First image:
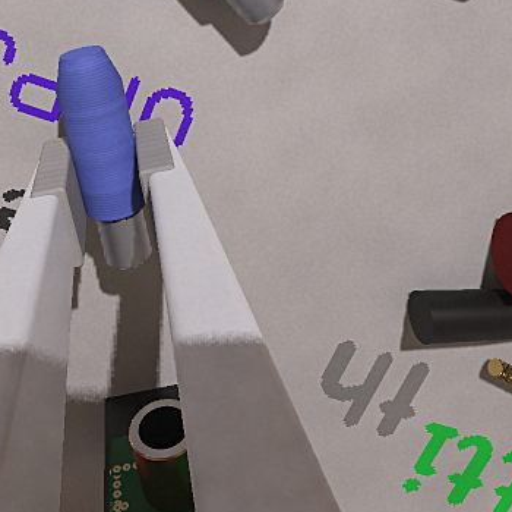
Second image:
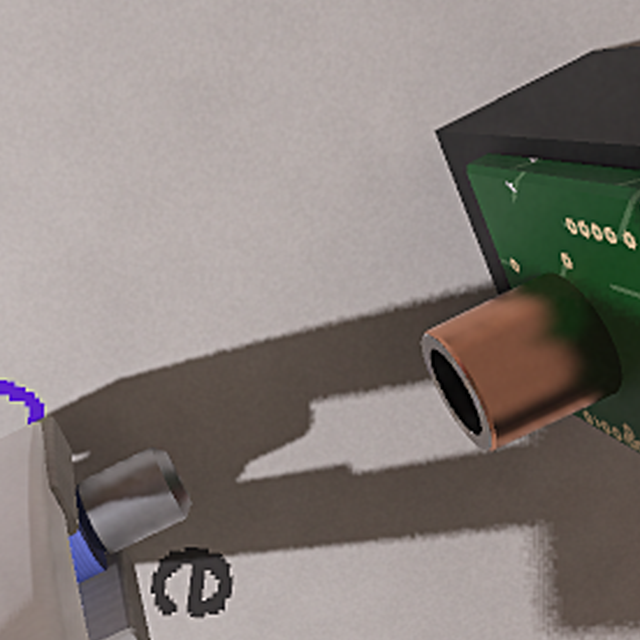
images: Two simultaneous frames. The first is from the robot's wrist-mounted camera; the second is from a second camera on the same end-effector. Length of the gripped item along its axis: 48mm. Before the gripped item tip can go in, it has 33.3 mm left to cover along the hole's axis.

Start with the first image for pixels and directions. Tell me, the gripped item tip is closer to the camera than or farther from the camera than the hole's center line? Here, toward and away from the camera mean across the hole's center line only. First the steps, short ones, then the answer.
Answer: The first image: tip at [129, 260], hole at [163, 427]
The second image: tip at [179, 477], hole at [455, 392]
Let g be the gap along the axis, d the offset away from the first image's camera, and s the offset to the right in the first image
s ≈ 1.2 mm
In the first image it looks 32.6 mm out along the axis: 0.7 g + 0.71 d = 32.6
In the second image it looks 35.1 mm out along the axis: 0.97 g + 0.22 d - 0.08 s = 35.1
Solving: g = 33.3 mm, d = 13.1 mm
Answer: Farther
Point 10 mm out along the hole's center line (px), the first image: [154, 389]
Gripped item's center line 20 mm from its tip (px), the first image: [110, 178]
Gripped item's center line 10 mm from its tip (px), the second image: [111, 509]
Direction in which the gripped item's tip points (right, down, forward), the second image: [0.89, -0.44, -0.10]
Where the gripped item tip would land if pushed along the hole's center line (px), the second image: [414, 363]
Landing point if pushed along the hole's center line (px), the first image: [158, 381]
